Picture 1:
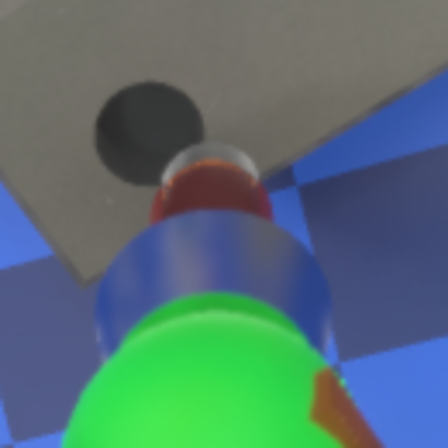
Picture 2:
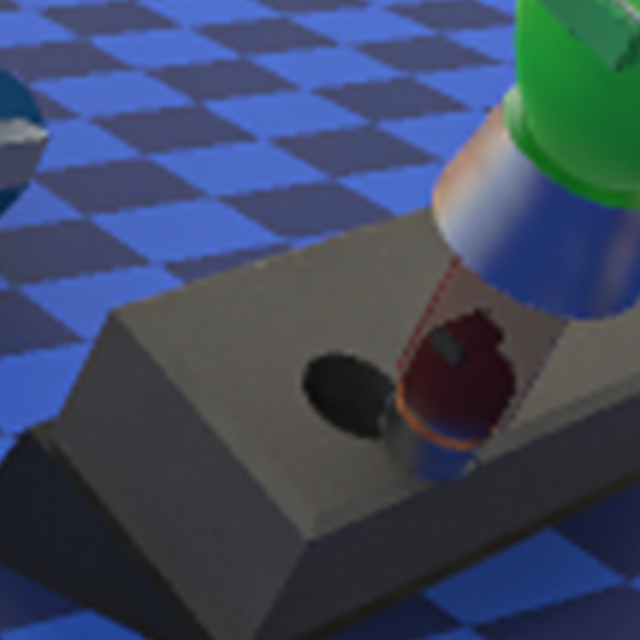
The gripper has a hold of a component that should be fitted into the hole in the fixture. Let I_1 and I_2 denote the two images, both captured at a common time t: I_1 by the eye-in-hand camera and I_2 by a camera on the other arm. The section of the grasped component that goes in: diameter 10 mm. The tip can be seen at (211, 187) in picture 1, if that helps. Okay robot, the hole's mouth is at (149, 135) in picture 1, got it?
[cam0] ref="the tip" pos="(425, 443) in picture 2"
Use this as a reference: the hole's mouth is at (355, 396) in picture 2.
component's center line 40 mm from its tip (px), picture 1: (214, 392)
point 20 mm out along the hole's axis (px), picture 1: (152, 225)
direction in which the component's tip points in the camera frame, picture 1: [0.05, -0.62, 0.78]
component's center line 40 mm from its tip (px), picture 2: (598, 130)
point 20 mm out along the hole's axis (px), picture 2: (441, 245)
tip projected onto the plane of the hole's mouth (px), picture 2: (423, 447)
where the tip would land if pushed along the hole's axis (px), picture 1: (210, 184)
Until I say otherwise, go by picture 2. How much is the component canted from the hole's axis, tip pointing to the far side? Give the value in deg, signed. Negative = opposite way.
1
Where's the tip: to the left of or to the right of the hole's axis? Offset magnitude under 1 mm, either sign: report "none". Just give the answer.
right
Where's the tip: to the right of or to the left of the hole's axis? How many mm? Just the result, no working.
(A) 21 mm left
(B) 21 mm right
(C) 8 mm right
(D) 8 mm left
C
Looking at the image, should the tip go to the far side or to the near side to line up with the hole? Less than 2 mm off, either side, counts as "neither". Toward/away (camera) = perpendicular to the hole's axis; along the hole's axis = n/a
neither
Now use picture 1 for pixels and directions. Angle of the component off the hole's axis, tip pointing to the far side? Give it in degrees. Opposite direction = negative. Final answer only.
0
